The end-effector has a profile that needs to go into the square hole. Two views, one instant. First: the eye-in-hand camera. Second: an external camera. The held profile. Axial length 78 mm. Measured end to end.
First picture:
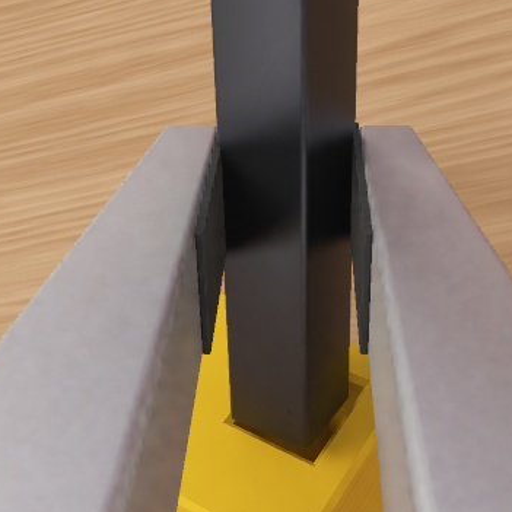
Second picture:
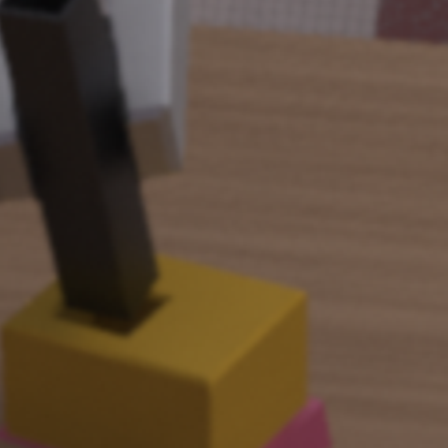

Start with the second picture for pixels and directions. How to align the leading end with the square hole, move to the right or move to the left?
Left

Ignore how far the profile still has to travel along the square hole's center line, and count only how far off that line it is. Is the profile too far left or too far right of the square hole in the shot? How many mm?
Right, 1 mm

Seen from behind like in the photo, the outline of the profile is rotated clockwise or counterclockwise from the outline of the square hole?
counterclockwise

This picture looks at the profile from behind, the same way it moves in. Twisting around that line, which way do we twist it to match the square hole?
Clockwise.

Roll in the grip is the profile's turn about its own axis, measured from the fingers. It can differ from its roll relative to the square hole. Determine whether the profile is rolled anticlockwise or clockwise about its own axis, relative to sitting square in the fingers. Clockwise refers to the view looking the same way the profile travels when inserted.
Clockwise

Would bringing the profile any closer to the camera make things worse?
No

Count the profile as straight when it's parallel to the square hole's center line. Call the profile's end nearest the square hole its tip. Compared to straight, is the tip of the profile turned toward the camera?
No

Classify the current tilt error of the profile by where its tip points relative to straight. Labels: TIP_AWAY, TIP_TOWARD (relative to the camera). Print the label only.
TIP_AWAY
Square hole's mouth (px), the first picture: (298, 401)
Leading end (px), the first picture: (290, 405)
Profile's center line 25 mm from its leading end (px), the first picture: (289, 280)
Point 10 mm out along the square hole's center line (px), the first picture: (288, 364)
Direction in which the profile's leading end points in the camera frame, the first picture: [0.00, 0.90, 0.44]
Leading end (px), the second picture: (111, 290)
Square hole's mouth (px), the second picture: (108, 306)
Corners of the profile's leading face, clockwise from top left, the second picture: (92, 259), (162, 273), (131, 322), (61, 307)
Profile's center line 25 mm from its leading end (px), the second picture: (90, 198)
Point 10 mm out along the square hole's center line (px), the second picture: (106, 263)
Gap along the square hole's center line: 2 mm
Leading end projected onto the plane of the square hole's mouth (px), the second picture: (112, 299)
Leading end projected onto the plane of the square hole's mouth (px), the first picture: (292, 413)

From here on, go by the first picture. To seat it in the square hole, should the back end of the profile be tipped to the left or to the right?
left

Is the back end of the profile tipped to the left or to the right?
right

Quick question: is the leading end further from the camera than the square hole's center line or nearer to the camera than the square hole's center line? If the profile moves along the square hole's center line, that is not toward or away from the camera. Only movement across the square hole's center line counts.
Nearer

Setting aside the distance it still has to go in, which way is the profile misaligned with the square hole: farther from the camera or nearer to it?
Nearer
